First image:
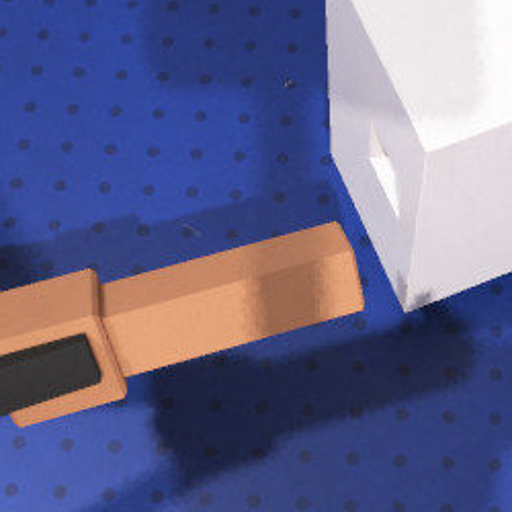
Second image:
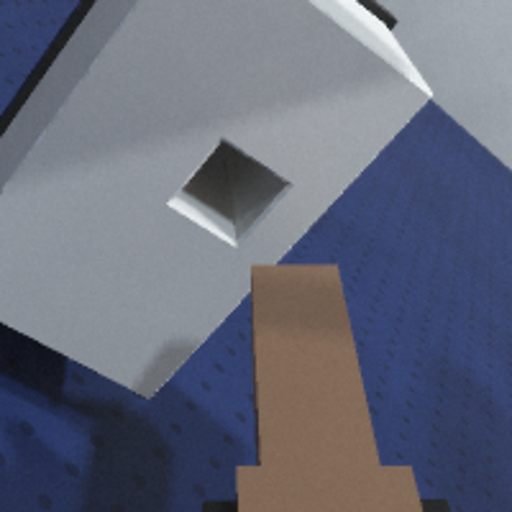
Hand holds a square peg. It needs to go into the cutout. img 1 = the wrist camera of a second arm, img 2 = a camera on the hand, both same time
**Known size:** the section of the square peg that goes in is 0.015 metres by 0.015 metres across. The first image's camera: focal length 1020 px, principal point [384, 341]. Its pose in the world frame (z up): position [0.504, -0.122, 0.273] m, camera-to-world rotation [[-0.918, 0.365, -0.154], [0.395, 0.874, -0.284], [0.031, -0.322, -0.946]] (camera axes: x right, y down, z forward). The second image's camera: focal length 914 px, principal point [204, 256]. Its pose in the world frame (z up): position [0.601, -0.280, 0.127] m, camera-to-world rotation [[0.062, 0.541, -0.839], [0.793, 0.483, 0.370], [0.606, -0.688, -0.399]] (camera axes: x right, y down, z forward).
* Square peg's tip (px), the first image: [352, 264]
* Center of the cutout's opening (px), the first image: [384, 170]
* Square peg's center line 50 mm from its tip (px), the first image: [128, 326]
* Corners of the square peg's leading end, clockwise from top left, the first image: [340, 224], [353, 251], [364, 304], [351, 276]
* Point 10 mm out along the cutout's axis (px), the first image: [343, 185]
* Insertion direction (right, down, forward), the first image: [0.92, -0.36, 0.15]
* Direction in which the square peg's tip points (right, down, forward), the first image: [0.95, -0.27, 0.12]
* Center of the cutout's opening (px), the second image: [230, 194]
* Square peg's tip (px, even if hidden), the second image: [292, 299]
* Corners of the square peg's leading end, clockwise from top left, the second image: [255, 266], [332, 266], [328, 330], [255, 330]
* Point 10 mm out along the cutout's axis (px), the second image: [235, 222]
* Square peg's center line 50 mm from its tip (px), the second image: [317, 501]
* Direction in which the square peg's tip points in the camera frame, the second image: [0.02, -0.49, 0.87]
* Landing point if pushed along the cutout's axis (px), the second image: [281, 254]
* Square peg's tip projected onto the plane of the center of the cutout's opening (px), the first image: [413, 241]
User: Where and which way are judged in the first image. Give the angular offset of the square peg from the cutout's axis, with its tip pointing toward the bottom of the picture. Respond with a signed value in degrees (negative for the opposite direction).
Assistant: 5
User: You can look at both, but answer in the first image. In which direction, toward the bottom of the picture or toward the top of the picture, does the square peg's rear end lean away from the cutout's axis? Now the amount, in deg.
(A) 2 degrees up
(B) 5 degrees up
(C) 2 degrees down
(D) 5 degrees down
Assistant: B
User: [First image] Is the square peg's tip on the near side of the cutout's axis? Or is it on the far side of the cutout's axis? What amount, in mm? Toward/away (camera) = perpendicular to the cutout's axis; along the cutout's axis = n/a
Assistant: Near side, 2 mm
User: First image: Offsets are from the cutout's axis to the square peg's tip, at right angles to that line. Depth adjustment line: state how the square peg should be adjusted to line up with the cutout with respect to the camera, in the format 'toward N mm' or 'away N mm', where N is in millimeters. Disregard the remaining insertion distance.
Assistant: away 2 mm
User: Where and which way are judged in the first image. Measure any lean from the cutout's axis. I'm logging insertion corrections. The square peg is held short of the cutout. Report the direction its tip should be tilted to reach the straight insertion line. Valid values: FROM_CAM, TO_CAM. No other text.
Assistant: FROM_CAM
